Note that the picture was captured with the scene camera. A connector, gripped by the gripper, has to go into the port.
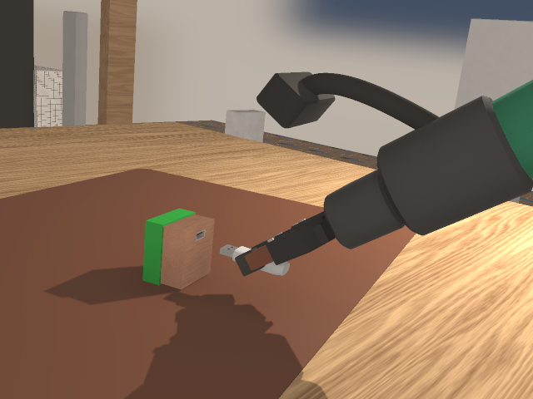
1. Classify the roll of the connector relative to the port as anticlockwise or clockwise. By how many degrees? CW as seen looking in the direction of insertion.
Hard to tell from this view: somewhere between 11° clockwise and 19° anticlockwise. I'd look again from closer, or from another side.
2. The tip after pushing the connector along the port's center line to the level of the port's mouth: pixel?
[201, 242]
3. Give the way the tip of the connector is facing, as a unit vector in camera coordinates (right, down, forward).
[-0.90, -0.25, 0.36]
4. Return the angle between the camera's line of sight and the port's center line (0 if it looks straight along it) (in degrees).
62°
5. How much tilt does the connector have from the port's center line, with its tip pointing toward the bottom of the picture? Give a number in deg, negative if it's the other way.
-3
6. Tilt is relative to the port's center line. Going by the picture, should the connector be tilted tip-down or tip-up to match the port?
tip-down
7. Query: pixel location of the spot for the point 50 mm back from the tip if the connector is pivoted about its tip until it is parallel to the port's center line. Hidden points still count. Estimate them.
[282, 264]
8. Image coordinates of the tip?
[223, 248]
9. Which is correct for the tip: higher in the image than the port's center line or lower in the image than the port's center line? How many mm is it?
Lower, 5.5 mm
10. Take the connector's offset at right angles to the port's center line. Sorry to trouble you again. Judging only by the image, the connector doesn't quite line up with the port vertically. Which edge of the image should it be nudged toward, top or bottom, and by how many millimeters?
Top, 5.5 mm
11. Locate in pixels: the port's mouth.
[200, 235]
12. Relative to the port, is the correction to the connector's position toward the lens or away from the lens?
Toward the lens
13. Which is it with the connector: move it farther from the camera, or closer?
Move it closer to the camera, 4.7 mm.
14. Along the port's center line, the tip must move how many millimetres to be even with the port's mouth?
19.9 mm
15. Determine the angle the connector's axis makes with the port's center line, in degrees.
4°
